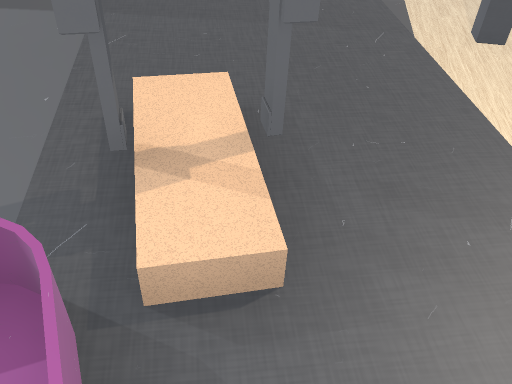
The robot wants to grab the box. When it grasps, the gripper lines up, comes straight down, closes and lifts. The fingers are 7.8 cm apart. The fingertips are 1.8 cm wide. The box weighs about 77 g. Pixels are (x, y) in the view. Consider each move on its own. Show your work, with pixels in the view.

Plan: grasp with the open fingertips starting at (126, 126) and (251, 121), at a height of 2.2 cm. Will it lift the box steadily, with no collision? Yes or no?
Way in: clear.
The fingers overlap it by 0.5 cm from their tips.
Width at the pads: 6.8 cm
Once gripped, the pads press on it about 5° from head-on.
Weight: about 77 g
Center of mass: (194, 163), 3.0 cm horizontally from the middle of where it's gripped
The pads can hold that.
Answer: Yes

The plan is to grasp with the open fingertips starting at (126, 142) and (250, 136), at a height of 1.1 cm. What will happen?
Way in: clear.
The fingers overlap it by 1.5 cm from their tips.
Width at the pads: 6.8 cm
Once gripped, the pads press on it about 5° from head-on.
Weight: about 77 g
Center of mass: (194, 163), 2.8 cm horizontally from the middle of where it's gripped
The pads can hold that.
Answer: It's held firmly, and lifts cleanly.

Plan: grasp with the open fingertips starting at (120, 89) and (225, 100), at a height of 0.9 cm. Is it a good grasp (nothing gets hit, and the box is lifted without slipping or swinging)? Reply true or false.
Way in: a finger hits the box at (228, 75).
Answer: false

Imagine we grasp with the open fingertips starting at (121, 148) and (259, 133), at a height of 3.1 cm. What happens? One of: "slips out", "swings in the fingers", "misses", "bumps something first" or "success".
Way in: clear.
Between the pads: nothing. They close 0.4 cm short of it.
Answer: misses

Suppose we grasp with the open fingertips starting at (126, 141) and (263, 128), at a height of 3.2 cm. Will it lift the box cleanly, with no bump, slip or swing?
Way in: clear.
Between the pads: nothing. They close 0.5 cm short of it.
Answer: No
